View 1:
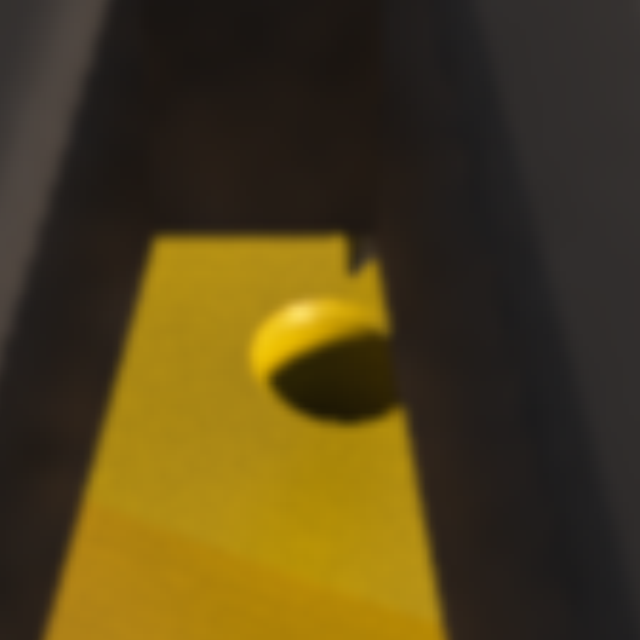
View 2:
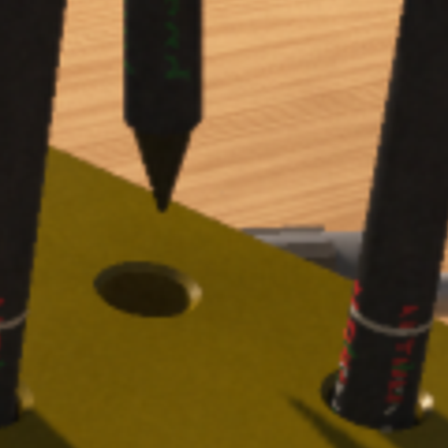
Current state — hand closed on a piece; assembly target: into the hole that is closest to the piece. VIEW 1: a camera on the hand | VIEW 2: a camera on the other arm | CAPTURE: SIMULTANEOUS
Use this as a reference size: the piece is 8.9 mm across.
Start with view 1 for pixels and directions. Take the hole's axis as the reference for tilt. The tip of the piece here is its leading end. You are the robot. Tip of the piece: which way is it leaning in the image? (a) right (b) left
b

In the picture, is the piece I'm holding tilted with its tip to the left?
Yes
